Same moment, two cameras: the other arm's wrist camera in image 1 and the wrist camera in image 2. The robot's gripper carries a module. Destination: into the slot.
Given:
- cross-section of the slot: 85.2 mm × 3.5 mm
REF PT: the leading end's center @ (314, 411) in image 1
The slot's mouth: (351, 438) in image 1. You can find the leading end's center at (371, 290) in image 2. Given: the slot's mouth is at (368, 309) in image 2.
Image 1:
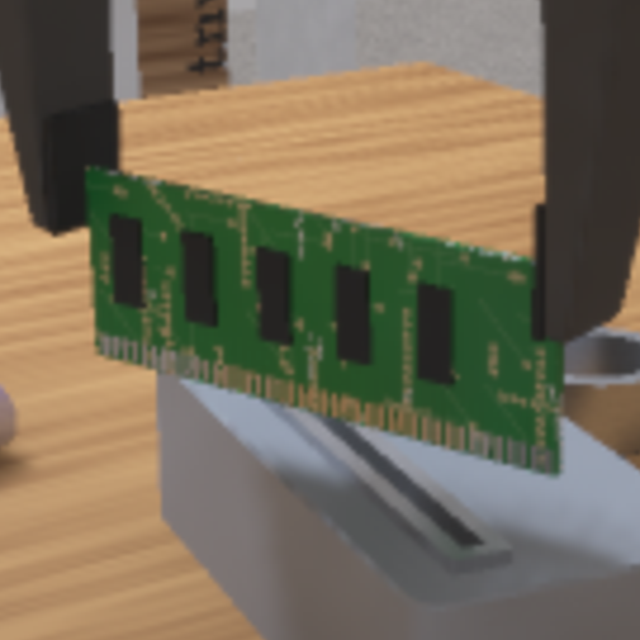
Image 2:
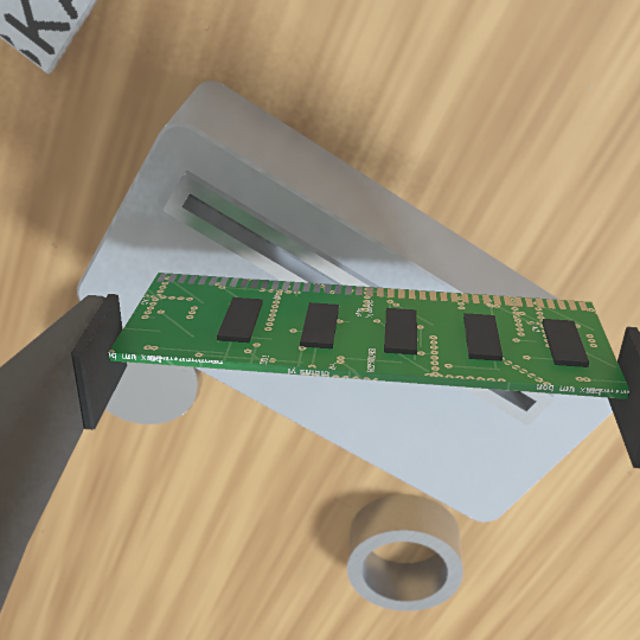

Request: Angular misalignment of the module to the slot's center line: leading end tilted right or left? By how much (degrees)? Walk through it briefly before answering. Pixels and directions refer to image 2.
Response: Leading end at (371, 290)
30 mm back along its center line: (364, 375)
If it were straight, that would be at (365, 380)
The difference has a component of 1.8 px left
At about 6.25 px/mm, that's 1.8 / 6.25 = 0.3 mm
Its back end leans asin(0.3 / 30) = 1° that way, so its leading end points right
Final answer: Right, 1°
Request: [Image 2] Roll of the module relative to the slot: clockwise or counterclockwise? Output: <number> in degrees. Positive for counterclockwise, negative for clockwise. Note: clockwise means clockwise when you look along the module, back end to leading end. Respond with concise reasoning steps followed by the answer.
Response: Across its leading end, its midline runs from (168, 276) to (580, 304)
Matched to the slot, that would run from (191, 178) to (534, 390)
So it's rolled about 31° counterclockwise
Final answer: 31
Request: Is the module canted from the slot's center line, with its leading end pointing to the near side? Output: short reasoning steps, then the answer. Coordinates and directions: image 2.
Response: Leading end at (371, 290)
30 mm back along its center line: (364, 375)
If it were straight, that would be at (365, 380)
The difference has a component of 4.6 px to the near side
At about 5.11 px/mm, that's 4.6 / 5.11 = 0.9 mm
Its back end leans asin(0.9 / 30) = 2° that way, so its leading end points to the far side
Final answer: No
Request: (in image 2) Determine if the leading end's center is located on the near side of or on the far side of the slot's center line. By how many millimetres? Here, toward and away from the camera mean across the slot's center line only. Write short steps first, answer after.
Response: Image 2: leading end at (371, 290), slot at (368, 309)
Image 1: leading end at (314, 411), slot at (351, 438)
Let g be the gap along the axis, d the offset away from image 2's camera, and s the offset to the right in image 2
s ≈ 0.4 mm
In image 2 it looks -3.7 mm out along the axis: 0.51 g + 0.86 d = -3.7
In image 1 it looks 4.0 mm out along the axis: 0.93 g + 0.29 d + 0.22 s = 4.0
Solving: g = 6.8 mm, d = -8.3 mm
Final answer: Near side, 8.3 mm
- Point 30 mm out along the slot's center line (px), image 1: (349, 245)
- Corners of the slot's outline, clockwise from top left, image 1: (243, 353), (263, 350), (485, 543), (462, 547)
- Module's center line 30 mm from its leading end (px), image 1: (308, 213)
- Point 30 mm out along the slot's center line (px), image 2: (362, 396)
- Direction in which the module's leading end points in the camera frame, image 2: [0.08, -0.48, 0.87]
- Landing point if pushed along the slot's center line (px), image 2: (372, 273)
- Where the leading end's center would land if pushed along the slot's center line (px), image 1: (315, 454)
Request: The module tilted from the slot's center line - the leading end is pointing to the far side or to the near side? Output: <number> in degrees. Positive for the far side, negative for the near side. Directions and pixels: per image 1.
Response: 2
